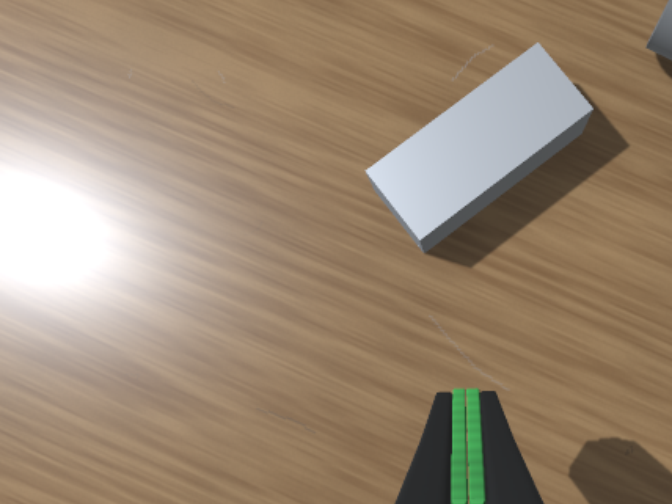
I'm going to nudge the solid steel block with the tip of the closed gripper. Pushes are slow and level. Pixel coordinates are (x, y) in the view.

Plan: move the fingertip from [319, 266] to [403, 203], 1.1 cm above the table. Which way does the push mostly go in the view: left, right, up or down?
right

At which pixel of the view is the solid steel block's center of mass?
[479, 151]

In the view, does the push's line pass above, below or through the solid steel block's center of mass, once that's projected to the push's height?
Through it

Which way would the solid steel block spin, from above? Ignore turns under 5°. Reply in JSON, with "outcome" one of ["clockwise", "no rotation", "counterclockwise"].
{"outcome": "no rotation"}
